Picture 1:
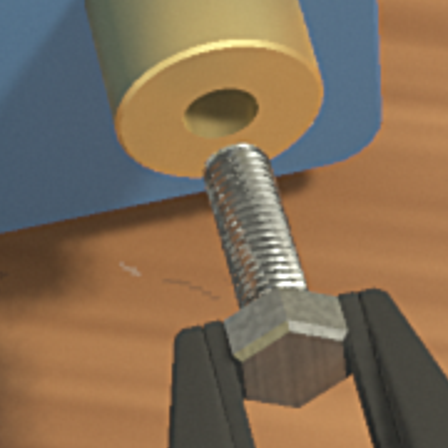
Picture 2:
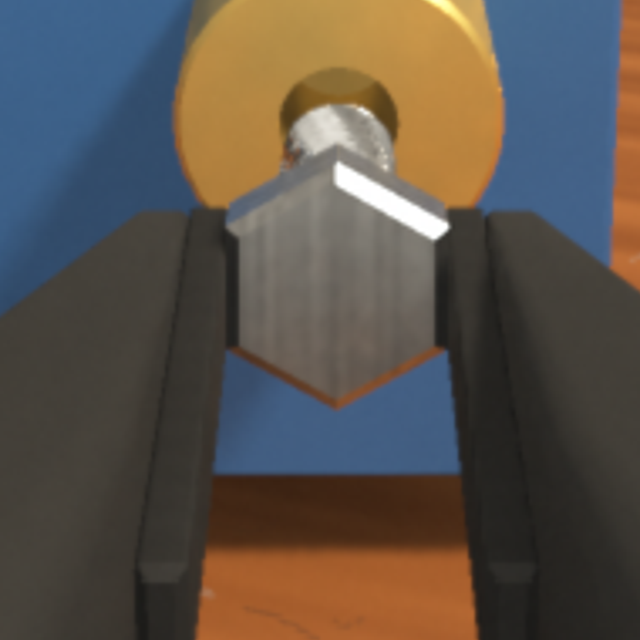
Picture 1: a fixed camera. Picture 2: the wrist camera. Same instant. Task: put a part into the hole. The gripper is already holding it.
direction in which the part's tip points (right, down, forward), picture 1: [-0.25, -0.71, 0.66]
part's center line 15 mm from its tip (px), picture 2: (337, 234)
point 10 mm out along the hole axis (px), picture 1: (245, 203)

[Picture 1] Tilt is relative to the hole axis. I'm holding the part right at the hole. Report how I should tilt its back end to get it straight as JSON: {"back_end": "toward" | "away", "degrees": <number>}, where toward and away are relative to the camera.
{"back_end": "away", "degrees": 8}

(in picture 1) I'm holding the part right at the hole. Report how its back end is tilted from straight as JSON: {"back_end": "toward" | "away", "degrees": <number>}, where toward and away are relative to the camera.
{"back_end": "toward", "degrees": 8}
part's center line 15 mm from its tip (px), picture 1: (272, 292)
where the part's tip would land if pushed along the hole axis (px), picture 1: (220, 108)
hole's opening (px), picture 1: (221, 113)
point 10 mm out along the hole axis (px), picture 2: (338, 194)

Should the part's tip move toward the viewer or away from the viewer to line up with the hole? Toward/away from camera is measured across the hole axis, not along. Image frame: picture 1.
away
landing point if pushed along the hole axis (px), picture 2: (338, 113)
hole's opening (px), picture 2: (338, 124)
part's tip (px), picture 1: (235, 167)
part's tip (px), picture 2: (338, 156)
